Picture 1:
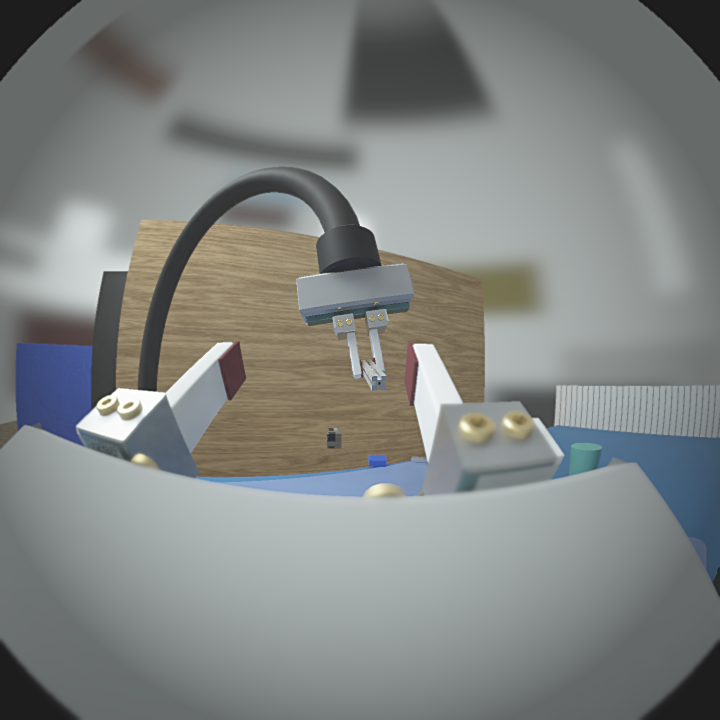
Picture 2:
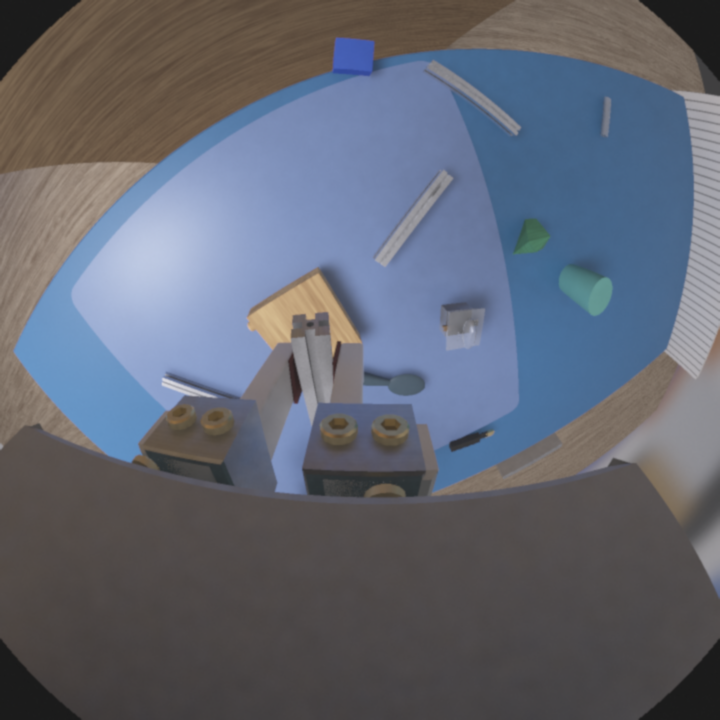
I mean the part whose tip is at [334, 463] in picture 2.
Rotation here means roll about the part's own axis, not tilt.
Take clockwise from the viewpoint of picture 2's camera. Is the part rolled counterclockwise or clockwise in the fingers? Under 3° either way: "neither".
counterclockwise
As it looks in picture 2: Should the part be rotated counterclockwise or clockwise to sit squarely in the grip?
clockwise
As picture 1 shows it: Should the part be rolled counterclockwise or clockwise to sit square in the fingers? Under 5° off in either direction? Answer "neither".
counterclockwise
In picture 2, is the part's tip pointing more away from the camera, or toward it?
away
